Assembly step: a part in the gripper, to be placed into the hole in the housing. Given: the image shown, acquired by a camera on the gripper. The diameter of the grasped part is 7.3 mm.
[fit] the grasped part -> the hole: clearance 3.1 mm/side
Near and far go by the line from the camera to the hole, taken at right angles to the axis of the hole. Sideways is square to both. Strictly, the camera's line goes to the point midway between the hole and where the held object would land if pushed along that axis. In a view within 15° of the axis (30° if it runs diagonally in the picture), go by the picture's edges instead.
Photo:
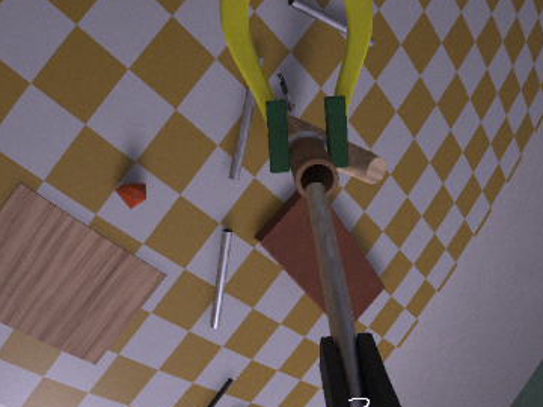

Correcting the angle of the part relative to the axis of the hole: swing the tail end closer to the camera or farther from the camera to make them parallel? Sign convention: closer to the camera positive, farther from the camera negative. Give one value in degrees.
16
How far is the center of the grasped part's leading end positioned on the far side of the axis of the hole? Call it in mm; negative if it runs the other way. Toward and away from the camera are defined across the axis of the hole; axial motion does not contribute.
-2.9
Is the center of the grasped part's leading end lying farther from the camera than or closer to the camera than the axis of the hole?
Closer
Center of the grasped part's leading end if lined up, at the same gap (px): [323, 194]
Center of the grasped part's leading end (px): [315, 190]
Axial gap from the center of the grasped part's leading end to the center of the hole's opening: 14.6 mm
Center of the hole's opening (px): [317, 180]
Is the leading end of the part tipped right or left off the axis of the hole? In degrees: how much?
Right, 6°
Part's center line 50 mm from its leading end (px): [336, 295]
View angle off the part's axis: 40°
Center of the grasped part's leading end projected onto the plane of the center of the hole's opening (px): [309, 176]
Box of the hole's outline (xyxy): [300, 164, 333, 195]
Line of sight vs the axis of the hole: 23°
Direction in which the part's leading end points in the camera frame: [0.01, -0.60, 0.80]
